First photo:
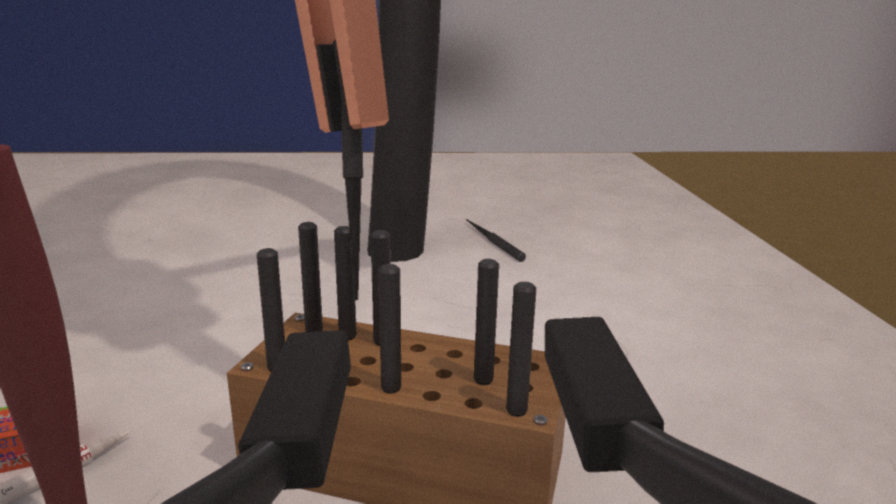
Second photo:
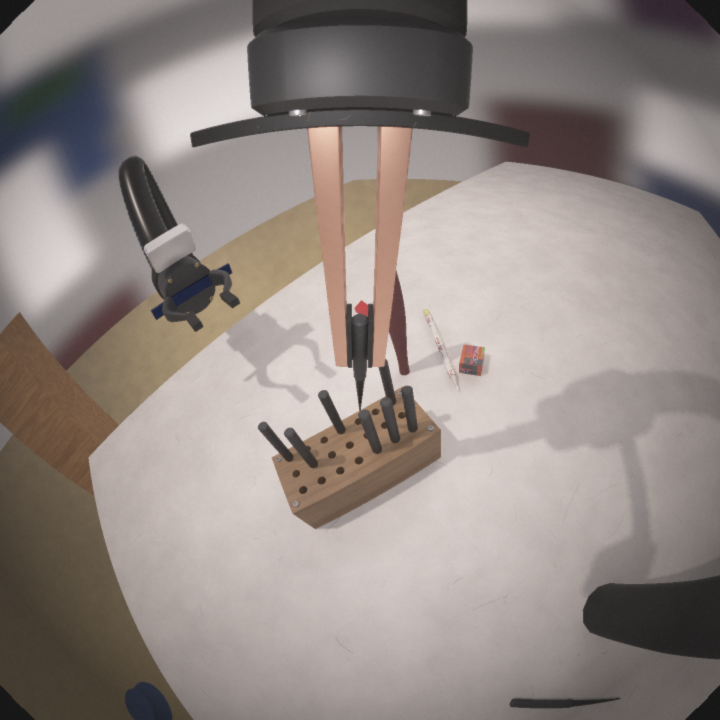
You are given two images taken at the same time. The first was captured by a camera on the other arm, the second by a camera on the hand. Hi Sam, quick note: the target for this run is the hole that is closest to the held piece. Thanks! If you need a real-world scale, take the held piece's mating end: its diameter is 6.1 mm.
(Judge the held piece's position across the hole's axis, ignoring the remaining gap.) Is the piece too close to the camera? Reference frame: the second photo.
No.
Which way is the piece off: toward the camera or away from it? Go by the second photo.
Away from the camera, 4 mm.
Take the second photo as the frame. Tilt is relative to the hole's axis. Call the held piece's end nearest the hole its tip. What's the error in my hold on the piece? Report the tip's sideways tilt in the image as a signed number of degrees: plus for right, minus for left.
-9°
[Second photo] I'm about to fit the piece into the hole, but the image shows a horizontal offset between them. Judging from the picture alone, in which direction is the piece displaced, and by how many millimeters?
Right, 1 mm.
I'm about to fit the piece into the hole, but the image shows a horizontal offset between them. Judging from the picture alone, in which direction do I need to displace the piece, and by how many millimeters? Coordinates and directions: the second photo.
Left, 1 mm.
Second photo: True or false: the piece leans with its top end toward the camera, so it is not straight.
True
